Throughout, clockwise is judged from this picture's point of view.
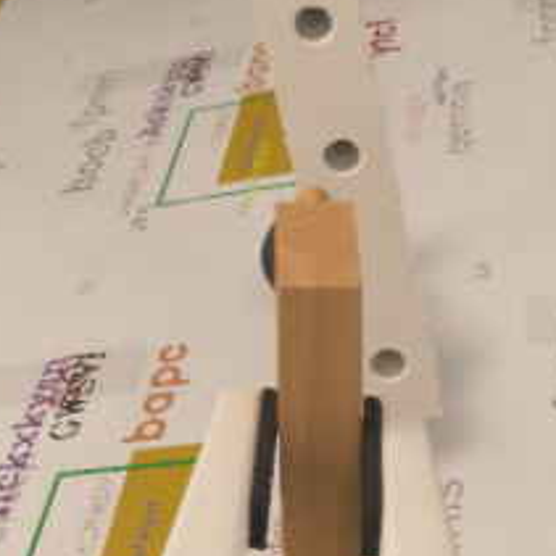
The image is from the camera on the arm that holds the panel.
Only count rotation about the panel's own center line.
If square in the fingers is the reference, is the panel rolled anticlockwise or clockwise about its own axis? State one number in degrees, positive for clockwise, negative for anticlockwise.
-3
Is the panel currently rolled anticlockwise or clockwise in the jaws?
anticlockwise
